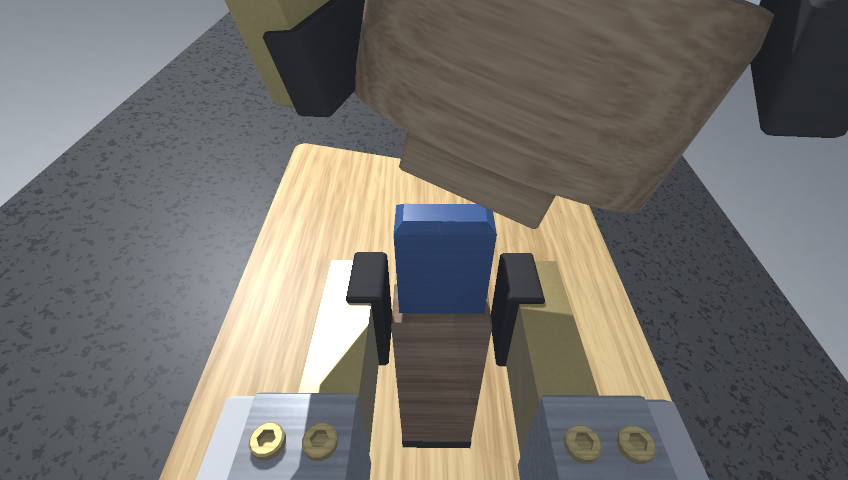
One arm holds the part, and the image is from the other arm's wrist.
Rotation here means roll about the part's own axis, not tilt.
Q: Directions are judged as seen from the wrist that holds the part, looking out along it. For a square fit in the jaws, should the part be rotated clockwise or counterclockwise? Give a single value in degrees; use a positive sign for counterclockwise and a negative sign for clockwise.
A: -3
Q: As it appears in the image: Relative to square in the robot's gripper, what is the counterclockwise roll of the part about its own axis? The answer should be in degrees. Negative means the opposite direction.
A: 3
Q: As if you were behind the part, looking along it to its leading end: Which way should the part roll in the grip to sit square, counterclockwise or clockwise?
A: clockwise
